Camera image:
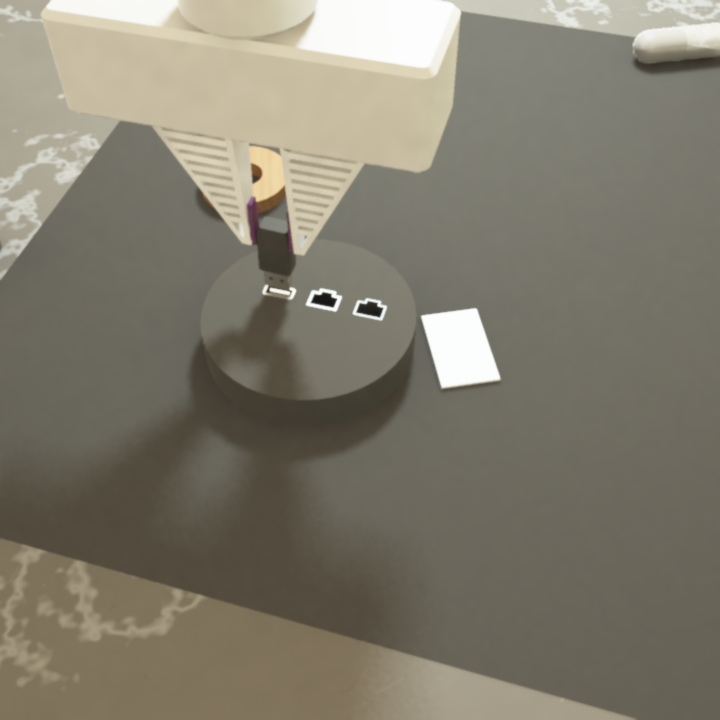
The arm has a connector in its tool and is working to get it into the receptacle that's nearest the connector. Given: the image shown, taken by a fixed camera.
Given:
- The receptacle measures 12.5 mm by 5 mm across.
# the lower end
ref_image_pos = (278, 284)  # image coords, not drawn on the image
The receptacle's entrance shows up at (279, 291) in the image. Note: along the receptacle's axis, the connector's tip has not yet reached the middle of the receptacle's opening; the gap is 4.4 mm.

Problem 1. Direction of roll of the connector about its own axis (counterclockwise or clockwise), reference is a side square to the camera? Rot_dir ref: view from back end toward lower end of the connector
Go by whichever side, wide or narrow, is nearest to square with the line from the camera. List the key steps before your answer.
Across its lower end, its midline runs from (266, 281) to (290, 287)
Square to the camera, that would run from (265, 285) to (291, 284)
So it's rolled about 21° clockwise
=> clockwise
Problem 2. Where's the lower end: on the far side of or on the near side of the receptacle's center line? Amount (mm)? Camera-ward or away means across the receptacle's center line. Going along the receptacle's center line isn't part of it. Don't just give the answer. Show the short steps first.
Lower end at (278, 284), receptacle at (279, 291)
Gap along the axis ≈ 4.4 mm
Pushed straight in, it lands at (279, 291)
Its miss has a component of 0.3 px to the far side
Scale that way ≈ 1.55 px/mm
Offset = 0.3 / 1.55 = 0.2 mm
=> 0.2 mm to the far side
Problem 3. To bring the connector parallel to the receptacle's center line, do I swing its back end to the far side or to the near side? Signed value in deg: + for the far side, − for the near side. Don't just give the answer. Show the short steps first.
If it were straight, the connector would be seen about 44° from end-on
It's seen about 43° from end-on
Its back end leans 44 - 43 = 1° to the near side, so its lower end points to the far side
=> 1
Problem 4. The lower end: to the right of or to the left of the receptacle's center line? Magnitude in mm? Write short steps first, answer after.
Lower end at (278, 284), receptacle at (279, 291)
Gap along the axis ≈ 4.4 mm
Pushed straight in, it lands at (279, 291)
Its miss has a component of 0.2 px right
Scale that way ≈ 2.14 px/mm
Offset = 0.2 / 2.14 = 0.1 mm
=> 0.1 mm right
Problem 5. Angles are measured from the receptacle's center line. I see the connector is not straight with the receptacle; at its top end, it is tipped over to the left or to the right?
It is tipped to the right.
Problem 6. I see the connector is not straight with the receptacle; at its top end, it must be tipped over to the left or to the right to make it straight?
It must be tipped to the left.
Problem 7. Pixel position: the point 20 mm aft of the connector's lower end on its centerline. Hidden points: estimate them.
(276, 254)
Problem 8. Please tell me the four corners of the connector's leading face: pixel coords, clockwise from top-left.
(267, 278), (292, 284), (289, 291), (264, 285)
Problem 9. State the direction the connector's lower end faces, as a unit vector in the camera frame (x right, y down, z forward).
[-0.03, 0.62, 0.78]
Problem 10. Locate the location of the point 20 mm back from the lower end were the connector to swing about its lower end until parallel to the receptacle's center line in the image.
(275, 253)
